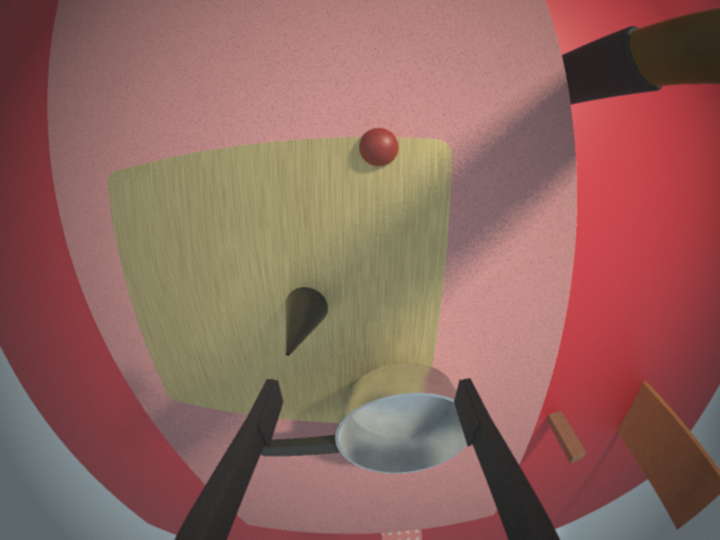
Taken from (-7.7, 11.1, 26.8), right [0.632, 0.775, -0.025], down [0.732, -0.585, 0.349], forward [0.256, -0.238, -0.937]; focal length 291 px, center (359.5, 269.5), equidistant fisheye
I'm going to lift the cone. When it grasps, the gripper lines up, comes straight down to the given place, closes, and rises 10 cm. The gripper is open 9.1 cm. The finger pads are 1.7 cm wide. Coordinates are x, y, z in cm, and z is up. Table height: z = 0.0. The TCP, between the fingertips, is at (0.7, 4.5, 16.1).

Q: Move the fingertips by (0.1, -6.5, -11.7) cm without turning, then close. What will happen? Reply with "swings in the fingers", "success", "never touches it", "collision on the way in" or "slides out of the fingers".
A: success

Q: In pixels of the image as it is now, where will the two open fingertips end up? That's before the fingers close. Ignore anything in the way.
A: (268, 333) and (363, 336)
